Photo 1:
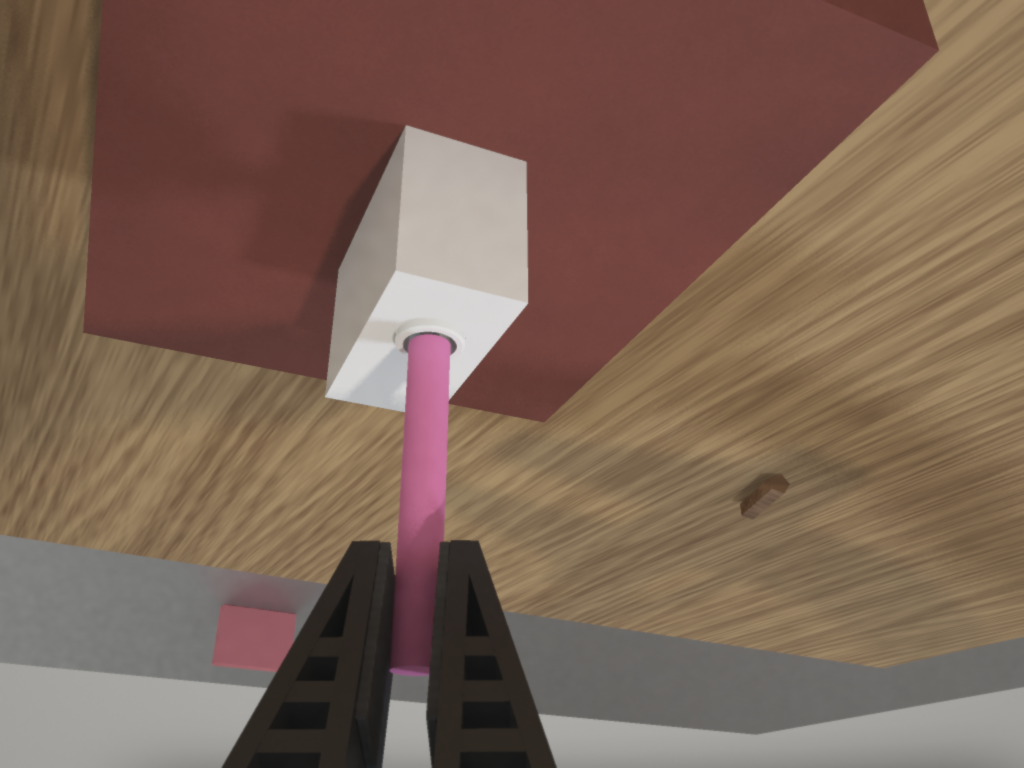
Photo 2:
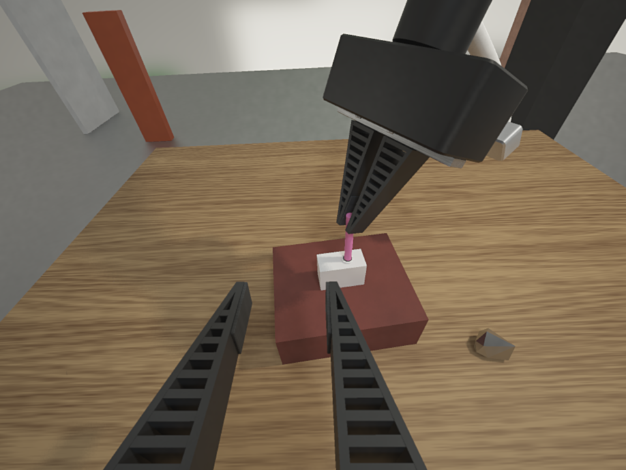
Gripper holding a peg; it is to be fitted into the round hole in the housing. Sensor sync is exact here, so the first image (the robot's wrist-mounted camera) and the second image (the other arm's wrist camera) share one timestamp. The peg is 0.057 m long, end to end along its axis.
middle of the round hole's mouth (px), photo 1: [429, 345]
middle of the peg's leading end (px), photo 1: [429, 345]
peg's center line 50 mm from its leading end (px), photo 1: [416, 624]
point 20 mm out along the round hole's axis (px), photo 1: [425, 446]
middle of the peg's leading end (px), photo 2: [347, 257]
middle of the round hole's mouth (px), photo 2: [347, 258]
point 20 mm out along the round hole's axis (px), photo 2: [348, 244]
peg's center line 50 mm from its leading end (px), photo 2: [350, 221]
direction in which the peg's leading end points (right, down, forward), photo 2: [0.04, 0.72, 0.70]
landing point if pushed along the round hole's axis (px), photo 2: [347, 258]
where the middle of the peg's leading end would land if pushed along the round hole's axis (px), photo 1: [429, 344]
